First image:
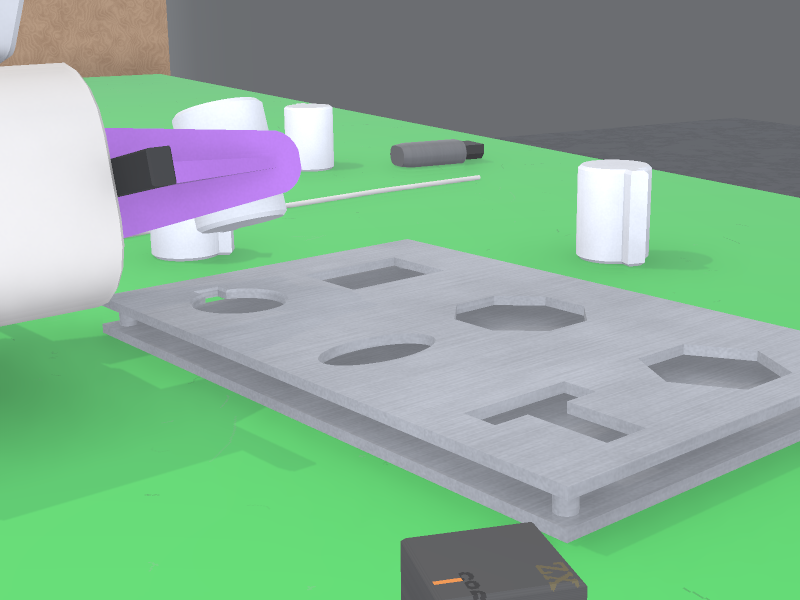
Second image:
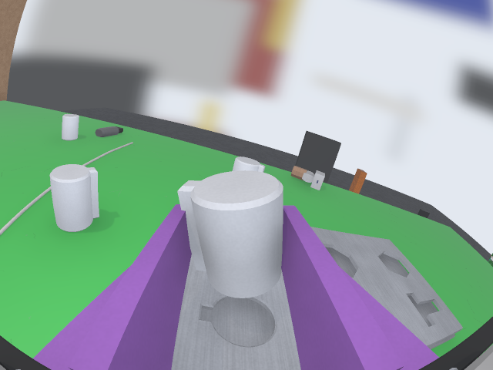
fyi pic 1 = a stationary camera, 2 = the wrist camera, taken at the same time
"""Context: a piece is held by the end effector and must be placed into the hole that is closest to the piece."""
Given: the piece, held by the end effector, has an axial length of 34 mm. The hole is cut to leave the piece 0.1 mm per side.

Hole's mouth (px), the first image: (239, 300)
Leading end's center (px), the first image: (242, 224)
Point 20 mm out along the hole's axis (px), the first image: (235, 231)
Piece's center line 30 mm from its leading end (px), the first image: (219, 121)
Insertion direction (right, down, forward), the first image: [0.01, 0.97, 0.25]
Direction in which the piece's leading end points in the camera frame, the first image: [0.22, 0.97, 0.01]
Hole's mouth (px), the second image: (244, 317)
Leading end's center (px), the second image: (244, 272)
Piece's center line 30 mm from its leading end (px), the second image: (237, 196)
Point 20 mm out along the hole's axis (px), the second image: (259, 286)
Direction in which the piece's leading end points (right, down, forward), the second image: [0.07, 0.92, 0.37]
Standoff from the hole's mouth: 0.0205 m
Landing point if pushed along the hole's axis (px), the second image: (232, 305)
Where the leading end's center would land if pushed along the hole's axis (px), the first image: (246, 293)
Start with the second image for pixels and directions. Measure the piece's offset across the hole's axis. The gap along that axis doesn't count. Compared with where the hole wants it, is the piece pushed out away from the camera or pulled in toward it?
Pushed out
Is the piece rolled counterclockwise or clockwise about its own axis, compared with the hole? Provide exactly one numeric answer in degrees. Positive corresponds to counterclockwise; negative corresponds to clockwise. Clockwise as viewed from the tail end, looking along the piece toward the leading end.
-15
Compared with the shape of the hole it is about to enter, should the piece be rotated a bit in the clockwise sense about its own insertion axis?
No
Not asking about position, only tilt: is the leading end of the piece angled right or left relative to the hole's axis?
Right
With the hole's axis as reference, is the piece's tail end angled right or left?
Left
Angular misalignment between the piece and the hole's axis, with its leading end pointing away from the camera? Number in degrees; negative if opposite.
7
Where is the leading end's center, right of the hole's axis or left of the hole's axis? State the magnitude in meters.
Left, 0.0066 m
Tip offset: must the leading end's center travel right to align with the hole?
Yes
